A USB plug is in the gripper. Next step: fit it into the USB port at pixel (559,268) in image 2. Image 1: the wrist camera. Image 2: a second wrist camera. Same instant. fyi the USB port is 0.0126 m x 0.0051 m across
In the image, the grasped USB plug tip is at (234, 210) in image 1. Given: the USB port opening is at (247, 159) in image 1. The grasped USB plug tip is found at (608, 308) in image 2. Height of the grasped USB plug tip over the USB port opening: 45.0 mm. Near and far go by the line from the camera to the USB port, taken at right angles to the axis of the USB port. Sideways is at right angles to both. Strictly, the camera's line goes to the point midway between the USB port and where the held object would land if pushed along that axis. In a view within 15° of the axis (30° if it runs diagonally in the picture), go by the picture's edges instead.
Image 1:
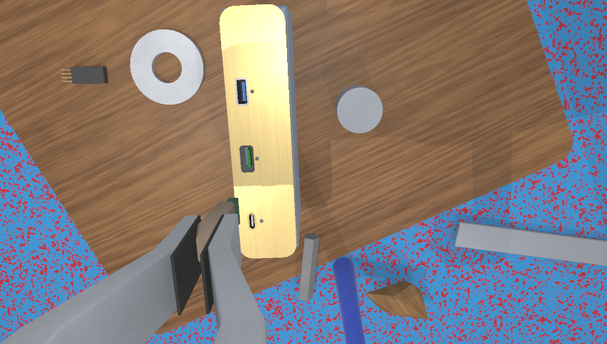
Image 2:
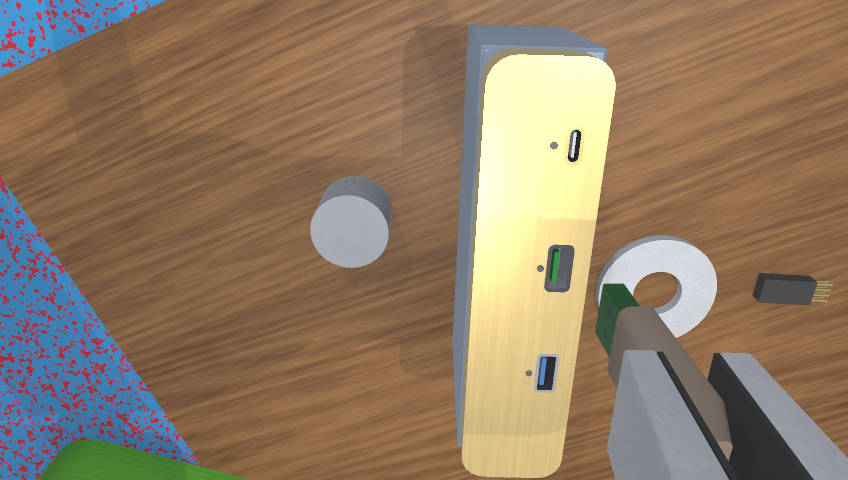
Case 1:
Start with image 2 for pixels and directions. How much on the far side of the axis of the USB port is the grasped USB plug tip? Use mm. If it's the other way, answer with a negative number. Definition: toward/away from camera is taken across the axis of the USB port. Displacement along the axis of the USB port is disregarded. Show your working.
Image 2: tip at (608, 308), USB port at (559, 268)
Image 1: tip at (234, 210), USB port at (247, 159)
Let g be the gap along the axis, d the offset away from image 2's camera, and s the offset to the right in image 2
s ≈ 6.7 mm
In image 2 it looks 11.3 mm out along the axis: 0.47 g + 0.88 d - 0.03 s = 11.3
In image 1 it looks 22.8 mm out along the axis: 0.27 g - 0.46 d + 0.85 s = 22.8
Solving: g = 44.8 mm, d = -10.9 mm
Answer: -10.9
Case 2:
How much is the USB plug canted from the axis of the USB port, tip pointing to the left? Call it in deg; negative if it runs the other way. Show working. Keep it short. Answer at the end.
Tip at (608, 308)
10 mm back along its center line: (626, 335)
If it were straight, that would be at (622, 333)
The difference has a component of 3.1 px to the right
At about 5.3 px/mm, that's 3.1 / 5.3 = 0.6 mm
Its back end leans asin(0.6 / 10) = 3° that way, so its tip points to the left
Answer: 3
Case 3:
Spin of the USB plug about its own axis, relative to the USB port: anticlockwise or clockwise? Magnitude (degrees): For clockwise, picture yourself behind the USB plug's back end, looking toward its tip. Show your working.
Across its tip, its midline runs from (598, 308) to (619, 307)
Matched to the USB port, that would run from (598, 308) to (619, 307)
So it's rolled about 0°
Answer: 0 degrees
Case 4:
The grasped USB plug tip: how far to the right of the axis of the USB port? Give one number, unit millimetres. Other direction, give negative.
6.7
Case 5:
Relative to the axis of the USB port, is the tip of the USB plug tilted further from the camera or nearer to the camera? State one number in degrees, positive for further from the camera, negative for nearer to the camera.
-4
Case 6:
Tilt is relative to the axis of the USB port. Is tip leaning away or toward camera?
toward
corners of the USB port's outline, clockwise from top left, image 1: (241, 147), (250, 147), (252, 170), (243, 170)
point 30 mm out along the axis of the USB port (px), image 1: (238, 173)
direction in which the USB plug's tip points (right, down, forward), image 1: [0.10, -0.23, 0.97]
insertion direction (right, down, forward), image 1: [0.01, -0.26, 0.97]
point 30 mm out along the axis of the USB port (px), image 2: (582, 324)
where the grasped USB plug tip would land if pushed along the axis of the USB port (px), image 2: (566, 226)
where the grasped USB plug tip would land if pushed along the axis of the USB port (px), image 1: (247, 182)
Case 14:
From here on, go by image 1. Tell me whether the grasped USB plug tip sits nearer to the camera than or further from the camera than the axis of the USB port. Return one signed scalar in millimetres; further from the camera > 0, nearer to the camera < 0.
11.5
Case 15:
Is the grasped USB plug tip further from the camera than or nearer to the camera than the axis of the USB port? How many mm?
11.5 mm further
